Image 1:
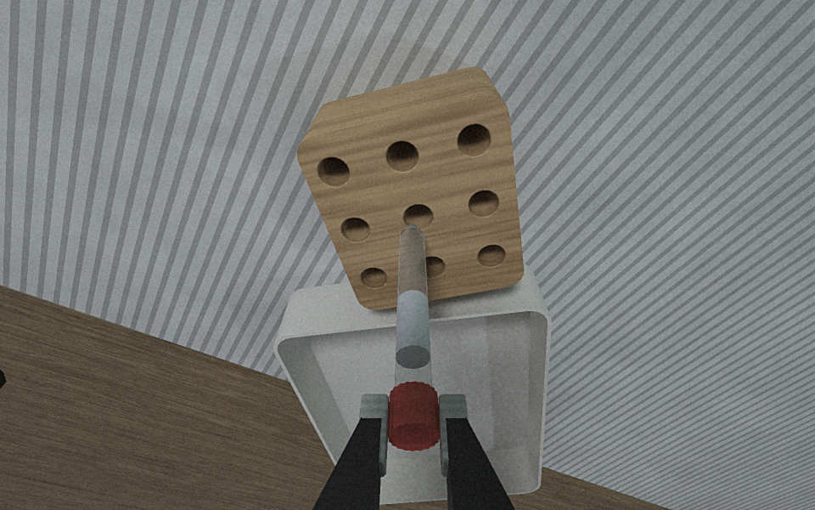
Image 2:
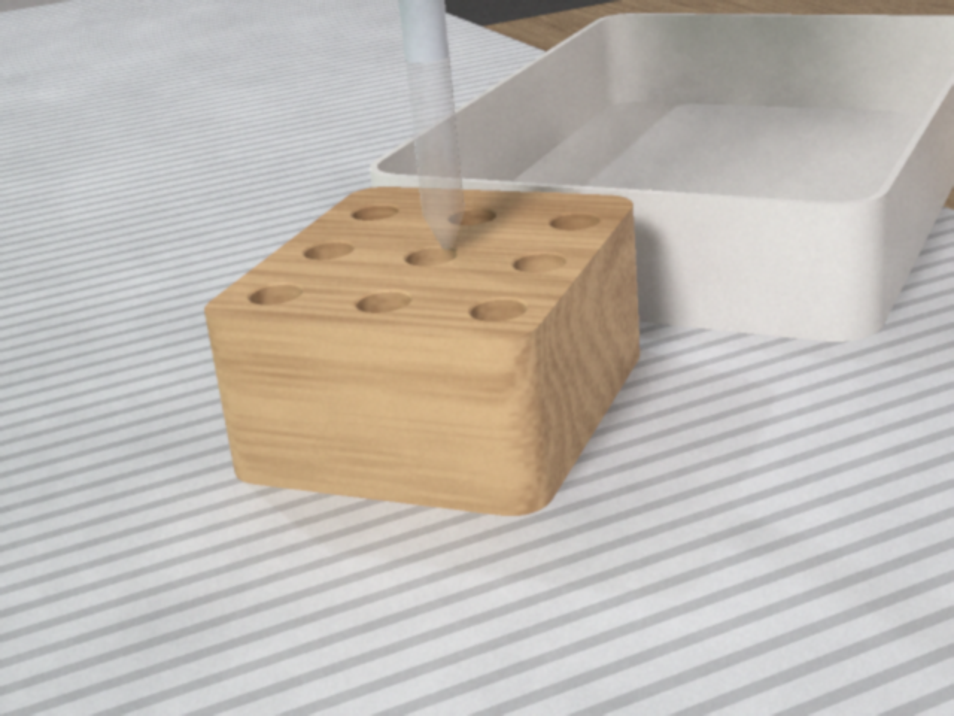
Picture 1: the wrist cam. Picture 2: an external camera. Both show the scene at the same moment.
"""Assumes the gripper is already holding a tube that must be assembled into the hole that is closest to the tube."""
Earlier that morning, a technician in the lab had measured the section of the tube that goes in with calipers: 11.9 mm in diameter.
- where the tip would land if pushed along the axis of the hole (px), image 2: (447, 252)
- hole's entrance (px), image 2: (430, 255)
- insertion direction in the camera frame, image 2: [0.09, 0.90, 0.43]
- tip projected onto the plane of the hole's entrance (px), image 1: (411, 224)
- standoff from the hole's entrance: 1.4 mm
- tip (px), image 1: (412, 225)
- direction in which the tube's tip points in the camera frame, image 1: [-0.01, -0.60, 0.80]
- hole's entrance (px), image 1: (418, 217)
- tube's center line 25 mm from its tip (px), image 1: (412, 256)
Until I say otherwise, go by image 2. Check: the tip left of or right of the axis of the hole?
right
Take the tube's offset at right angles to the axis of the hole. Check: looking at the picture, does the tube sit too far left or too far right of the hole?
Too far right
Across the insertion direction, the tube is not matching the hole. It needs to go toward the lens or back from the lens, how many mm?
Toward the lens, 1.1 mm.
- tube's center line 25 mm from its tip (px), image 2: (438, 162)
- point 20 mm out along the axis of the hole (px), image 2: (423, 188)
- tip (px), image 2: (447, 247)
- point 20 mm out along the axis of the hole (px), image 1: (419, 240)
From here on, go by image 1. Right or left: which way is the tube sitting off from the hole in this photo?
left
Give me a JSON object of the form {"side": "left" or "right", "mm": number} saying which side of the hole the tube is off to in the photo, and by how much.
{"side": "left", "mm": 3.2}
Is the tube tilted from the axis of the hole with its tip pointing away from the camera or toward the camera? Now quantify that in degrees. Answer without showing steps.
0°
